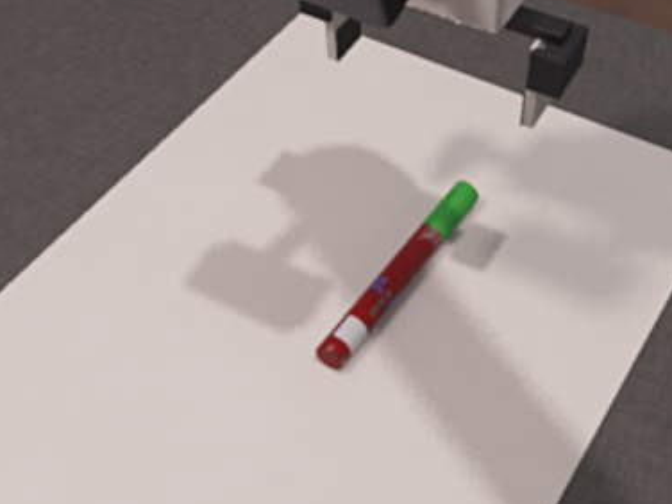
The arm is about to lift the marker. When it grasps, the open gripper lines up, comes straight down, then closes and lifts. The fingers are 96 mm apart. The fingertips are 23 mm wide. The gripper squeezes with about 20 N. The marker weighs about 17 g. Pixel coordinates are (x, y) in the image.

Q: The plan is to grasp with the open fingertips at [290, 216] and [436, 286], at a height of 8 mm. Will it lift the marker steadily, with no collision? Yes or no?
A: Yes
